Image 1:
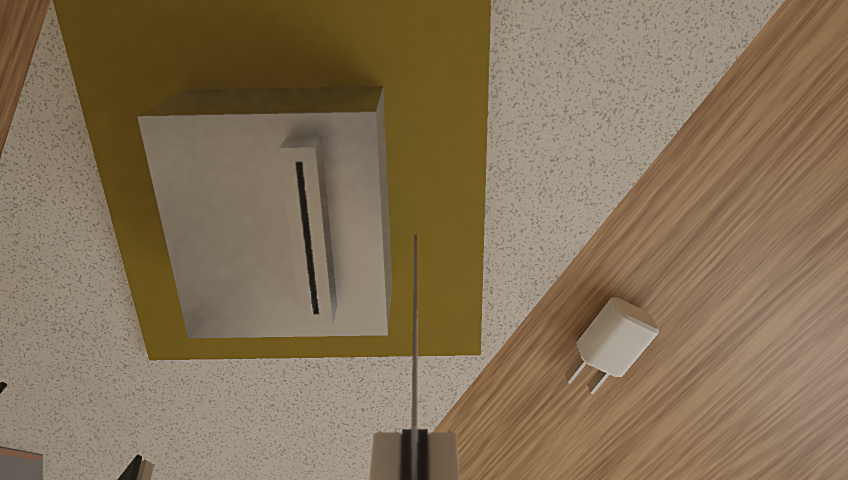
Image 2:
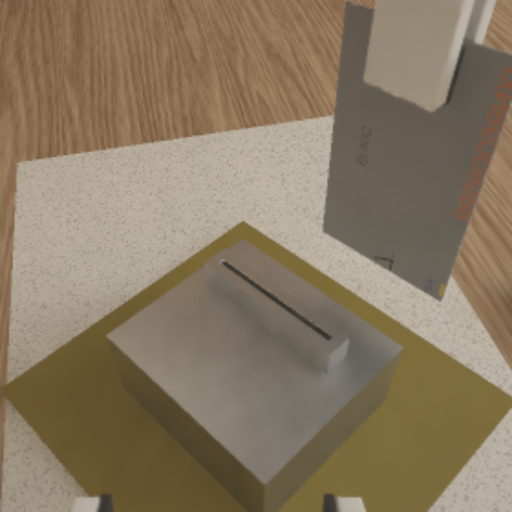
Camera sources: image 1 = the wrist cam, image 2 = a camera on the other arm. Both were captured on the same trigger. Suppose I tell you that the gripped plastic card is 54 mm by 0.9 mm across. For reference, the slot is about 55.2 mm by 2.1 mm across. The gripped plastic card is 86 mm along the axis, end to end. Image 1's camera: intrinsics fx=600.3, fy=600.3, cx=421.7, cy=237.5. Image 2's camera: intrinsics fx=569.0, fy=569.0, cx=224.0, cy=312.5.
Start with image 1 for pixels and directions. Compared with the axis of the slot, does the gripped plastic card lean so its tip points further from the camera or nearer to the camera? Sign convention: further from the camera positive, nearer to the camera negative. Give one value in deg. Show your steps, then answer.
If it were straight, the gripped plastic card would be seen about 33° from end-on
It's seen about 31° from end-on
Its tail end leans 33 - 31 = 2° nearer to the camera, so its tip points further from the camera
=> 2
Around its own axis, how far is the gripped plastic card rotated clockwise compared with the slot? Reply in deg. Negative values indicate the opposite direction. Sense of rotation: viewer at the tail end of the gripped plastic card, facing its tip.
1
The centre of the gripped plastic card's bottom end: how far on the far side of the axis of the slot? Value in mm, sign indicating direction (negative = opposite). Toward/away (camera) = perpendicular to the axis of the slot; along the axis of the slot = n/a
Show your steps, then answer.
Image 1: tip at [415, 308], slot at [307, 242]
Image 2: tip at [378, 264], slot at [272, 297]
Let g be the gap along the axis, d the offset away from image 1's camera, and s the offset to the right in image 1
s ≈ 38.5 mm
In image 1 it looks 7.8 mm out along the axis: 0.48 g + 0.86 d - 0.18 s = 7.8
In image 2 it looks 14.1 mm out along the axis: 0.65 g - 0.61 d + 0.45 s = 14.1
Solving: g = 7.3 mm, d = 13.1 mm
=> 13.1
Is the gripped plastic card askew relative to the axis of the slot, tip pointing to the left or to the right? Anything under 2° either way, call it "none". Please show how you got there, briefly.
Tip at [415, 308]
50 mm back along its center line: [415, 410]
If it were straight, that would be at [414, 415]
The difference has a component of 0.2 px to the right
At about 3.91 px/mm, that's 0.2 / 3.91 = 0.1 mm
Its tail end leans asin(0.1 / 50) = 0° that way
=> none
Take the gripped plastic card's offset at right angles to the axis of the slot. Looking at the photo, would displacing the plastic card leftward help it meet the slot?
Yes
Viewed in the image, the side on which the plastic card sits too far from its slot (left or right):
Right
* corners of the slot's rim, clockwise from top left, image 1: [295, 162], [302, 162], [318, 313], [312, 313]
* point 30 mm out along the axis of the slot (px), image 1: [289, 290]
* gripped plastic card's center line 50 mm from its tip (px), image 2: [402, 148]
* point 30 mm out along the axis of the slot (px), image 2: [275, 239]
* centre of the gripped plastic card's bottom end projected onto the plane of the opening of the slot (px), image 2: [375, 277]
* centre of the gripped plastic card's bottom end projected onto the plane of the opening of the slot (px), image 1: [416, 296]
